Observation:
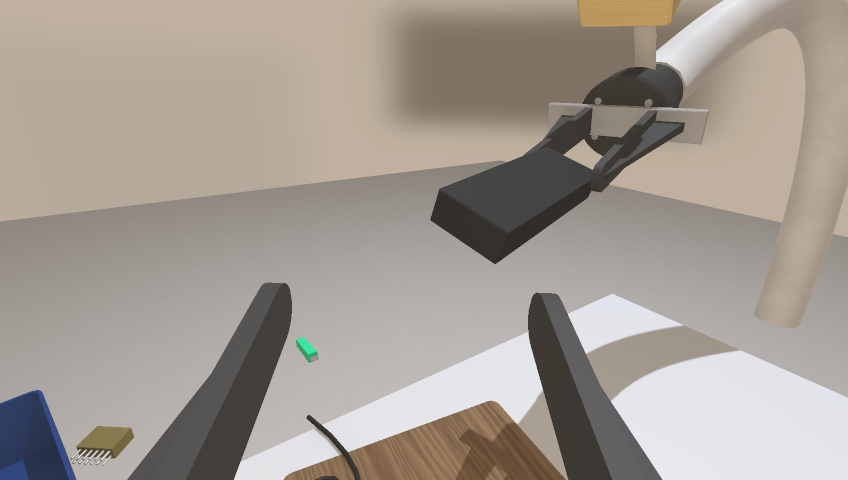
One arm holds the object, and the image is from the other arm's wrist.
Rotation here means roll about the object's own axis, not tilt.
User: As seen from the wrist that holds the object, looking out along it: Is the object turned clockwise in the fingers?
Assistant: No
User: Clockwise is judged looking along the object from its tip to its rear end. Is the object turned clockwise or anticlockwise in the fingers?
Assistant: Clockwise
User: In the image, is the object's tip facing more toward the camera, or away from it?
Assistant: Toward
